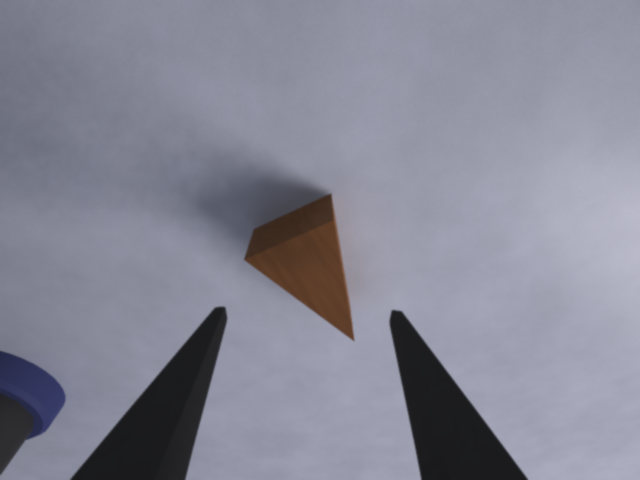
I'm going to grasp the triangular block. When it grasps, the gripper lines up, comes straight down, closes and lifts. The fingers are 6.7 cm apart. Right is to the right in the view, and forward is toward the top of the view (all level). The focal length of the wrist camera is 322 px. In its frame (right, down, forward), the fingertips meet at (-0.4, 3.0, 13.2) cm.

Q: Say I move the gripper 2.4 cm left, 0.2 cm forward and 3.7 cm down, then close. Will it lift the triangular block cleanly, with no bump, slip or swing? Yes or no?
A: No
